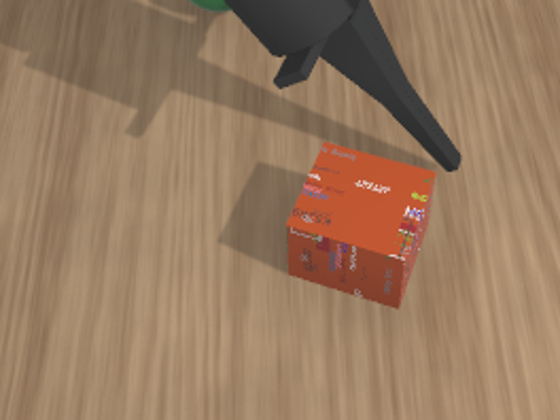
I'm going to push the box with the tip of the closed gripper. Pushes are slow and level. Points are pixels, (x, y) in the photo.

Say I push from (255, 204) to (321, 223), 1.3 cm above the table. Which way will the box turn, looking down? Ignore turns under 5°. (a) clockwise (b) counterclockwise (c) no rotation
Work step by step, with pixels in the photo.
In the photo, it goes mostly right.
The center of mass is at (361, 224). Projected to the push's height, it's at (360, 235).
The push's line passes through the center of mass.
Pushing right, through the center of mass, slides it with almost no turn.
Answer: c
